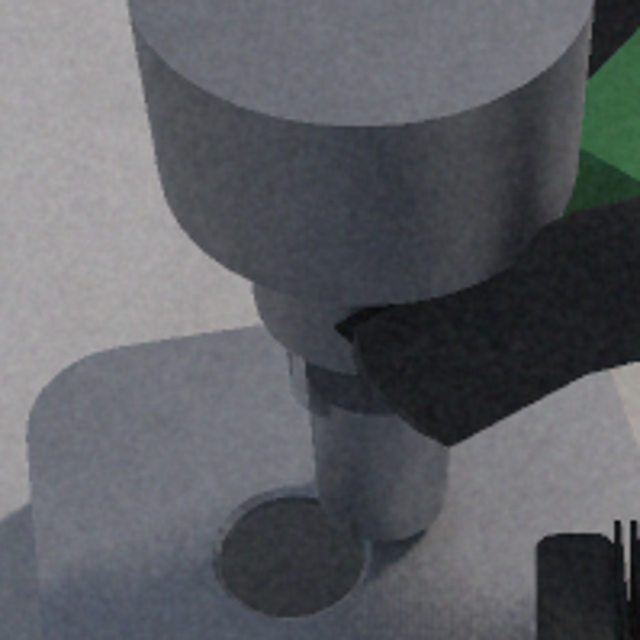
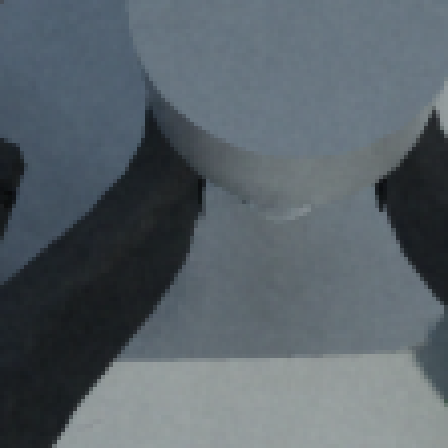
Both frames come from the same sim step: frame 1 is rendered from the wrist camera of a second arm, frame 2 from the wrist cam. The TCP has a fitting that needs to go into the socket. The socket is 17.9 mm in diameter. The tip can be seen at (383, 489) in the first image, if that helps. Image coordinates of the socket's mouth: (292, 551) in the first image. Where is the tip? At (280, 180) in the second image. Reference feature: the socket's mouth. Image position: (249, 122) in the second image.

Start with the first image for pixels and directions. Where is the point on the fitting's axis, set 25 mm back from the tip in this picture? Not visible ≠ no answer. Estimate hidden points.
(378, 361)
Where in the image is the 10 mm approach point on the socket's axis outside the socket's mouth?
(286, 504)
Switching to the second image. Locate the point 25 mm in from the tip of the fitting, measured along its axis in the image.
(284, 138)
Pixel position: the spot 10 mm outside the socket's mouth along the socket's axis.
(249, 104)
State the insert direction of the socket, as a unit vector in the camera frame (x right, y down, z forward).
[0.04, 0.44, 0.90]
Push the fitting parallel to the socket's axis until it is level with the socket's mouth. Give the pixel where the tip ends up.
(279, 182)
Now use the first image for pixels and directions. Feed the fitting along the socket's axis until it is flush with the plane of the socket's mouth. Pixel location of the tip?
(383, 496)
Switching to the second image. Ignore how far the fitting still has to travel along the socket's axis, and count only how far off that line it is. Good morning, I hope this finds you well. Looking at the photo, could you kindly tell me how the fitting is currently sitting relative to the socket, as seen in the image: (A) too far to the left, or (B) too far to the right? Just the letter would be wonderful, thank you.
B
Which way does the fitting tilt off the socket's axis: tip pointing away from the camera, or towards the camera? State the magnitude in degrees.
0.0°
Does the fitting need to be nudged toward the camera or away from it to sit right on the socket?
Away from it
